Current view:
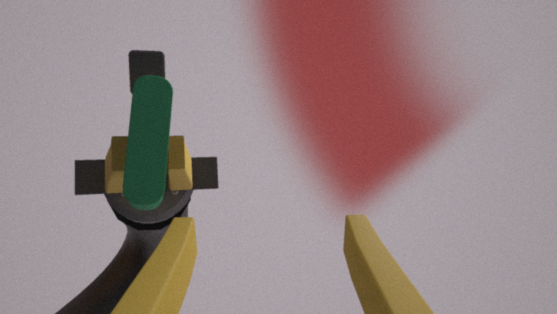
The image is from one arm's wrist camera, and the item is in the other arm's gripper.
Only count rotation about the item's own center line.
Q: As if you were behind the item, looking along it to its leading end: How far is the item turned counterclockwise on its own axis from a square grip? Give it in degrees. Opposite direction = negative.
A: 6.4
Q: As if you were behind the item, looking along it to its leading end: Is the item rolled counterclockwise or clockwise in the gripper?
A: counterclockwise
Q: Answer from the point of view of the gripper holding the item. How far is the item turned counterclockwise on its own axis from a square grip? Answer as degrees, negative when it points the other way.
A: 6.4
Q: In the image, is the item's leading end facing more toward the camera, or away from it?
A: toward
